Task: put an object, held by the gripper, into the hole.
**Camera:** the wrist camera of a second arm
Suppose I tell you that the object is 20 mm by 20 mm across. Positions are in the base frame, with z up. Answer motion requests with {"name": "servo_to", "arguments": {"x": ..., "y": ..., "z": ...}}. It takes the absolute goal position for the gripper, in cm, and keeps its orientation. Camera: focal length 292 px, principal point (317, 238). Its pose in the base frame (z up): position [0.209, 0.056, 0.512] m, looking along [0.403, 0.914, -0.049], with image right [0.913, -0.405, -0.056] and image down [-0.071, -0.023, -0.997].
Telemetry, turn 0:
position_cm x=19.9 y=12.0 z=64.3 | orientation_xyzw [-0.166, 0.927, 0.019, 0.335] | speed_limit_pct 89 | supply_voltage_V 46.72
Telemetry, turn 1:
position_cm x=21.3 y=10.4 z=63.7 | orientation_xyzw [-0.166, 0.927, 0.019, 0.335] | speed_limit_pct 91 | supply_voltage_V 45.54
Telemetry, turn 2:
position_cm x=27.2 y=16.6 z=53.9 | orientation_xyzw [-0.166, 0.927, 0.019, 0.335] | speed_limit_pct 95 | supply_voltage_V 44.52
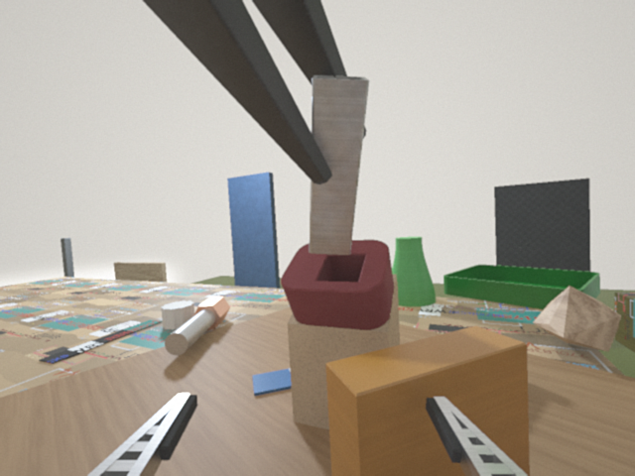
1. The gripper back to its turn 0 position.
{"name": "servo_to", "arguments": {"x": 19.9, "y": 12.0, "z": 64.3}}

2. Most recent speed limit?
95%

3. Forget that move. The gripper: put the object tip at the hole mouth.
{"name": "servo_to", "arguments": {"x": 27.7, "y": 16.5, "z": 52.6}}

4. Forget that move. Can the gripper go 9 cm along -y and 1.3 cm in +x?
{"name": "servo_to", "arguments": {"x": 28.5, "y": 7.6, "z": 53.9}}
